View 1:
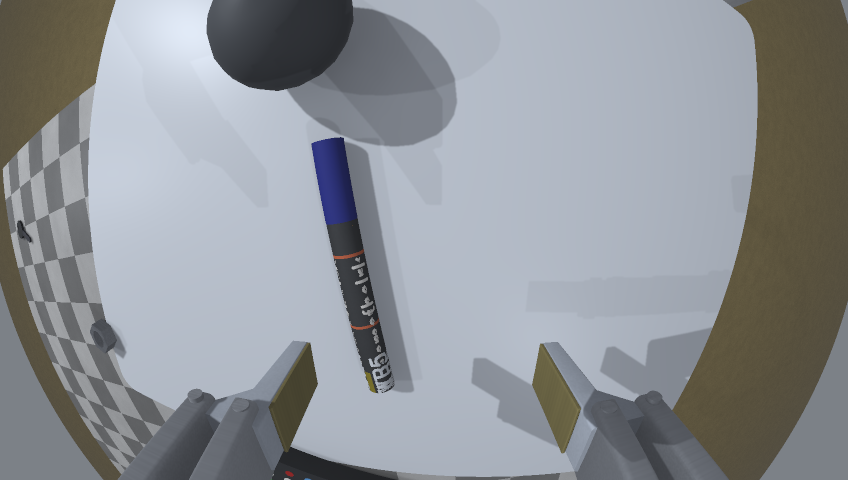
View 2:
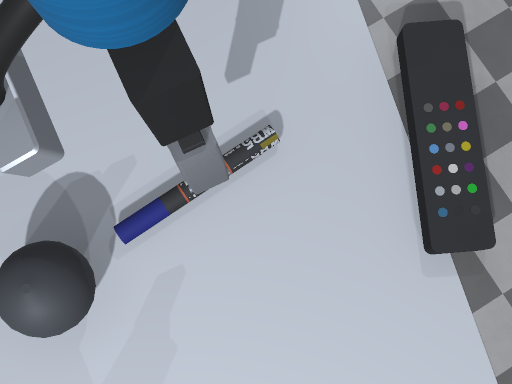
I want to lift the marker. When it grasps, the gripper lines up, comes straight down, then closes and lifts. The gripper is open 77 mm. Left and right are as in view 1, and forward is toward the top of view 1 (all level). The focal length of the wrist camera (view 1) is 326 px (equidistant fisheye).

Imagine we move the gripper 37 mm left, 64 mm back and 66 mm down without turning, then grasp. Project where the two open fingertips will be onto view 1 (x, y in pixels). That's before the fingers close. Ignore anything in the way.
[306, 382] and [428, 389]

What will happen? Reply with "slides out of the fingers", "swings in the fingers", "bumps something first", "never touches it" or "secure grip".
secure grip

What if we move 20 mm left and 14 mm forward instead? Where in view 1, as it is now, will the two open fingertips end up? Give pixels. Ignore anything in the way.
[257, 325] and [483, 333]
